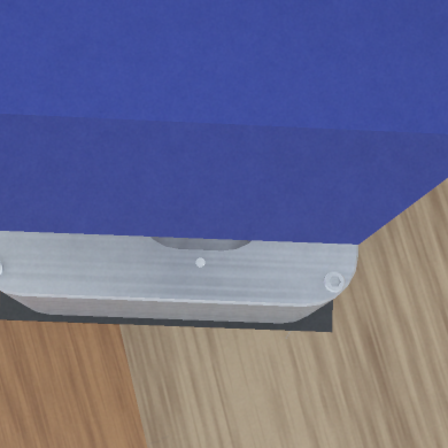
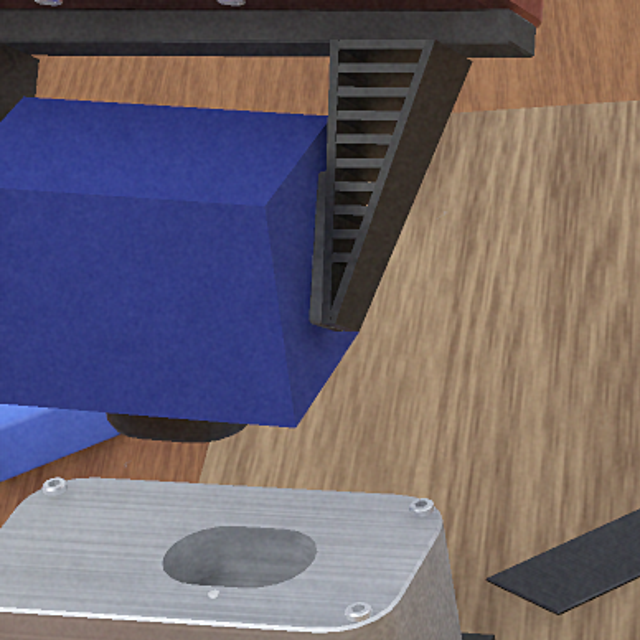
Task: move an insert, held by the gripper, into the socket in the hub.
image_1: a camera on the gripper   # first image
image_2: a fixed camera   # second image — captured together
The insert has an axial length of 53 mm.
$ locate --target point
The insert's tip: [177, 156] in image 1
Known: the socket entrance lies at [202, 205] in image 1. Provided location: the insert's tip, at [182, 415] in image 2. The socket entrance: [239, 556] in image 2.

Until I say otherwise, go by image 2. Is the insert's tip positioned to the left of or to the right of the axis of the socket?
Left
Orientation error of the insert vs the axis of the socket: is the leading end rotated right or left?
Left
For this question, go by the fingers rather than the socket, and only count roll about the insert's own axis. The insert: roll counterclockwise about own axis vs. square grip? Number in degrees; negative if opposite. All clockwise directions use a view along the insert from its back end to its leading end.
0
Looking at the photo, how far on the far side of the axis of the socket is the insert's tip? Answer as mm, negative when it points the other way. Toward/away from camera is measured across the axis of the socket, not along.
+2
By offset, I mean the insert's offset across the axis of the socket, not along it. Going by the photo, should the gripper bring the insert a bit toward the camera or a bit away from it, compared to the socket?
A bit toward the camera, 2 mm.
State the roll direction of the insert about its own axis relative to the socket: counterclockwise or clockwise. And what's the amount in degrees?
Counterclockwise, 1°
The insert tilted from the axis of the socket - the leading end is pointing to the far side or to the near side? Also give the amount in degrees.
Far side, 1°
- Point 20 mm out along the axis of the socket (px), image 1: [206, 174]
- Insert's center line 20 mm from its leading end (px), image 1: [182, 105]
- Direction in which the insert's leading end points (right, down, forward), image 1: [-0.05, 0.08, 1.00]
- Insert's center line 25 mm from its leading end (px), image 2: [163, 294]
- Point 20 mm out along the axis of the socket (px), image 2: [221, 463]
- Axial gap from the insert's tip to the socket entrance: 30 mm
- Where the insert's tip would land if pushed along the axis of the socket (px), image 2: [211, 556]
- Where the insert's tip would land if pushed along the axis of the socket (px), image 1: [177, 206]
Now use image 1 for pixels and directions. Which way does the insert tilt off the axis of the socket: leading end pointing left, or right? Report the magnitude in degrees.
Left, 2°
